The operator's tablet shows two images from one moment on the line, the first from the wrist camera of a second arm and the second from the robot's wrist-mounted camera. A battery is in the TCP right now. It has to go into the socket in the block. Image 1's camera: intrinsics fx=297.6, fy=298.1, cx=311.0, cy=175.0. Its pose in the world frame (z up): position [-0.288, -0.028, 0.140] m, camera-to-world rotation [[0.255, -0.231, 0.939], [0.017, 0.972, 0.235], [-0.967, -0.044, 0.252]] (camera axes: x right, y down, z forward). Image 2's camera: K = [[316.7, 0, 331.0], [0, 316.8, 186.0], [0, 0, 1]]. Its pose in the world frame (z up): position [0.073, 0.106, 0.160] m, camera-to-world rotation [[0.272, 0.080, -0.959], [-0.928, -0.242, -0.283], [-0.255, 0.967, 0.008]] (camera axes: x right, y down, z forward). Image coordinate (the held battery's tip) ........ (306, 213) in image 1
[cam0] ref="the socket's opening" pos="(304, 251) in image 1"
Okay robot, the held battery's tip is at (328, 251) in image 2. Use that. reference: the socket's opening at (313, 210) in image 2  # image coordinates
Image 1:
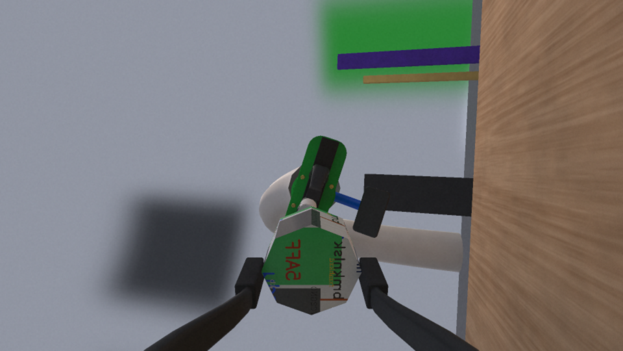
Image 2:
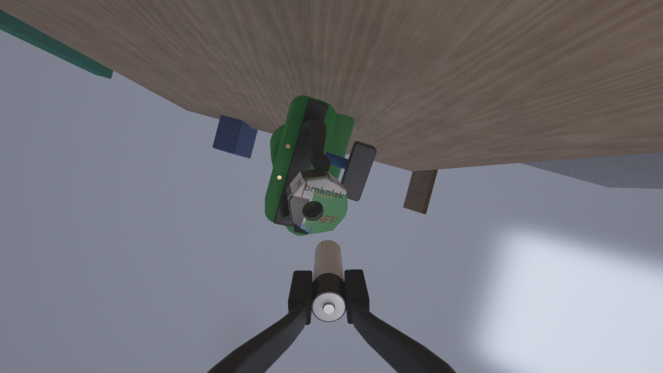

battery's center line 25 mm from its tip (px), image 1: (307, 208)
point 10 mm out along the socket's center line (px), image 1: (304, 243)
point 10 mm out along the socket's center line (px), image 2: (315, 216)
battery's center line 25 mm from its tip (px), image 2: (328, 275)
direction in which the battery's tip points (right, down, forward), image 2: [-0.02, -0.24, 0.97]
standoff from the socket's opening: 56.9 mm
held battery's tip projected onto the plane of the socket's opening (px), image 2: (313, 211)
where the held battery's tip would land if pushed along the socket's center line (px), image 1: (304, 251)
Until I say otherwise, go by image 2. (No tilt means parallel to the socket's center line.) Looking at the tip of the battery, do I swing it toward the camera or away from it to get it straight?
Toward
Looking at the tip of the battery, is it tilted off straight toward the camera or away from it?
Away
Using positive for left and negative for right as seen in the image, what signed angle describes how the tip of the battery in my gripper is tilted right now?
-8.4°
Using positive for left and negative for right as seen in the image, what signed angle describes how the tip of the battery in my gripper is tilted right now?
-8.4°
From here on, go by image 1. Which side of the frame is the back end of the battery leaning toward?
Right
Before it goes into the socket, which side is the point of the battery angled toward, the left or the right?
It's angled toward the left.
